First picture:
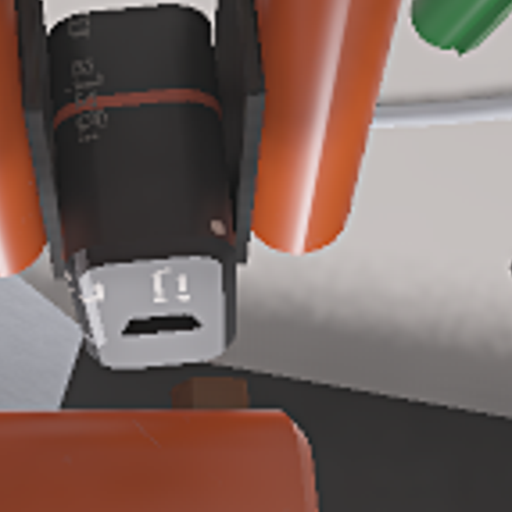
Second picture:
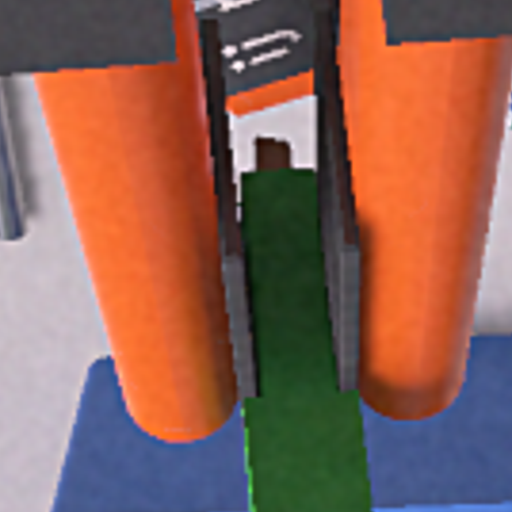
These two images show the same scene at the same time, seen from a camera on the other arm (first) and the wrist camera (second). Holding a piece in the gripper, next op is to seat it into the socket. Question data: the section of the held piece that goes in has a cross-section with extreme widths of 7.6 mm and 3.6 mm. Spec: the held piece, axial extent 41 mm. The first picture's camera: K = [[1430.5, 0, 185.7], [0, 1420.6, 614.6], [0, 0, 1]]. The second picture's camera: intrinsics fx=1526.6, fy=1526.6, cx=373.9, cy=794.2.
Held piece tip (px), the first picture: (212, 383)
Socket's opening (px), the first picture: (161, 324)
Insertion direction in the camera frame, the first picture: [-0.09, -0.98, 0.19]
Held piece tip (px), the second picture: (271, 158)
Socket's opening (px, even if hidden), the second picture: (169, 68)
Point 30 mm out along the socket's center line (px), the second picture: (201, 344)
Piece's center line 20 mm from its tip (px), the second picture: (291, 343)
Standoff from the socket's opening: 9.7 mm
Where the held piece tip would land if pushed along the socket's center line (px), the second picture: (260, 73)
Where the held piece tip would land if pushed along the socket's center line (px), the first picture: (203, 288)
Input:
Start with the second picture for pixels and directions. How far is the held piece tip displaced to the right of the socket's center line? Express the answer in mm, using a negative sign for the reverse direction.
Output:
8.9
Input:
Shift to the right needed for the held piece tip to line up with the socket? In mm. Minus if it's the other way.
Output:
-8.9
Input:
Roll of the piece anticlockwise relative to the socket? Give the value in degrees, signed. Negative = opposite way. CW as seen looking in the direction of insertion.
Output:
-20
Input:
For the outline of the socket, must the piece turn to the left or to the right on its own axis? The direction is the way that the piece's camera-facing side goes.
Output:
Left
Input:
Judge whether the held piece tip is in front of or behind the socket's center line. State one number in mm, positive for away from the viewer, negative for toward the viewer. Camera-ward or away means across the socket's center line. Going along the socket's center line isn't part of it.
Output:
1.9
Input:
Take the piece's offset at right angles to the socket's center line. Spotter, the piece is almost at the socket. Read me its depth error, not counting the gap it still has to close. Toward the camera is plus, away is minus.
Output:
-1.9 mm
